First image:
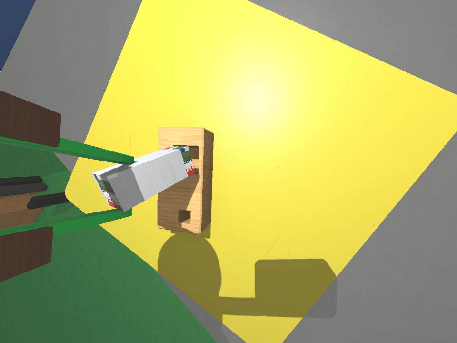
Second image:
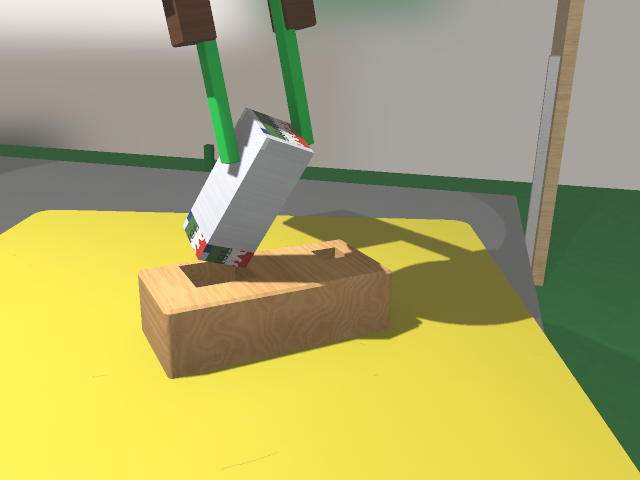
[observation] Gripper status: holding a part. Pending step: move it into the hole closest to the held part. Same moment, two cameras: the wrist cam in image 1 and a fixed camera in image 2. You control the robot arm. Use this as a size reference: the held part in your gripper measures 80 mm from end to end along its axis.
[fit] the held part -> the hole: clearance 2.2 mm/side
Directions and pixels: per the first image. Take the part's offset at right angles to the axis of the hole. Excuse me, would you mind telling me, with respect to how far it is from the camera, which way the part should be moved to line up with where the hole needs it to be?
Farther from the camera
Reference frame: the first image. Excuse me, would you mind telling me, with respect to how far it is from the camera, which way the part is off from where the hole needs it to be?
Too near the camera
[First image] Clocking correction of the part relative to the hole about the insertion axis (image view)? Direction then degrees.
CW 3.6 deg
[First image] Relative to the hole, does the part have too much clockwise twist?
No.
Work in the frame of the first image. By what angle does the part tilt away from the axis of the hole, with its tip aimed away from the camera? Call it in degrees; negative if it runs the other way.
-21.3
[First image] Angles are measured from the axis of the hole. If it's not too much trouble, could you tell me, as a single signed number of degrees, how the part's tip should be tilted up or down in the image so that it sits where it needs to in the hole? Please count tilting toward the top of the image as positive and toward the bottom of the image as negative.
-21.7°
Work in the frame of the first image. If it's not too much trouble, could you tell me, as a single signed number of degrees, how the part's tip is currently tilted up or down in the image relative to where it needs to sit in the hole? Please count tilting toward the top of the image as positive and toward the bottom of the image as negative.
+21.7°
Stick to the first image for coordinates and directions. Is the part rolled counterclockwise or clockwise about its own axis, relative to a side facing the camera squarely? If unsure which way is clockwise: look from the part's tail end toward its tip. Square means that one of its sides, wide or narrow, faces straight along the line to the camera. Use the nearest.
Clockwise
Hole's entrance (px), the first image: (185, 159)
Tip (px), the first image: (182, 159)
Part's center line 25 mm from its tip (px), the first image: (164, 167)
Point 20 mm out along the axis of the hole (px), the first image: (176, 159)
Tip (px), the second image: (214, 246)
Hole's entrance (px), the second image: (216, 271)
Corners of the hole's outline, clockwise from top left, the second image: (178, 266), (235, 257), (257, 277), (196, 287)
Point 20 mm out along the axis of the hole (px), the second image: (215, 238)
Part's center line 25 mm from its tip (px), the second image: (233, 212)
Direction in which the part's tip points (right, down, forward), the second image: [-0.50, 0.77, 0.40]
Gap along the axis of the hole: 14 mm
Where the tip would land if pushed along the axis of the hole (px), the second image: (214, 269)
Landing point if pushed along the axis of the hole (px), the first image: (188, 159)
